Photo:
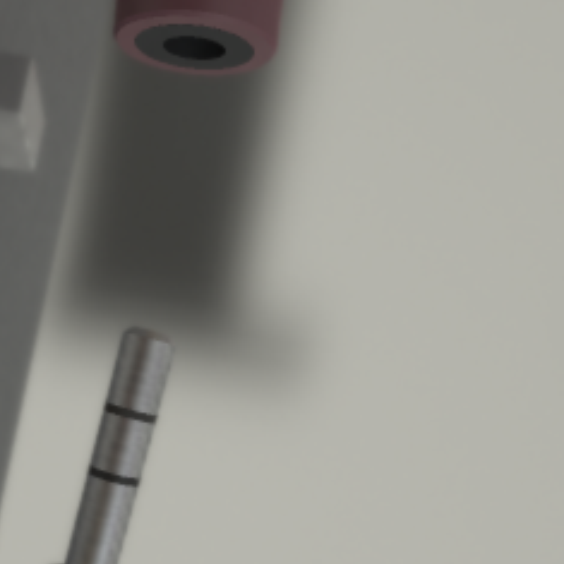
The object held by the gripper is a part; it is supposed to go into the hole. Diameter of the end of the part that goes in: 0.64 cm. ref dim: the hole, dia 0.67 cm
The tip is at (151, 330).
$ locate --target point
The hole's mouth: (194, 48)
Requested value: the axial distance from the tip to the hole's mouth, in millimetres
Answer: 29.0
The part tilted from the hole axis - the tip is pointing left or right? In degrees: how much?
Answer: 9° right
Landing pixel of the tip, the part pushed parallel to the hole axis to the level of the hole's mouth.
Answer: (180, 54)
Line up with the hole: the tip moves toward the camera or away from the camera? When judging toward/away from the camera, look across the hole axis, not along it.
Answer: toward
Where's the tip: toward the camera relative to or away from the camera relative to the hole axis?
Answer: away
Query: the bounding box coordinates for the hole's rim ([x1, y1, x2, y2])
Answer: [162, 35, 225, 59]
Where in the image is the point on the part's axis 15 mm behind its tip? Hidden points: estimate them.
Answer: (118, 458)
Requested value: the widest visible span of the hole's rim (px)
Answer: 64
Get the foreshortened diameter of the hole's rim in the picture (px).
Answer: 23
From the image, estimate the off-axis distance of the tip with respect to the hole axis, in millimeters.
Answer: 2.8
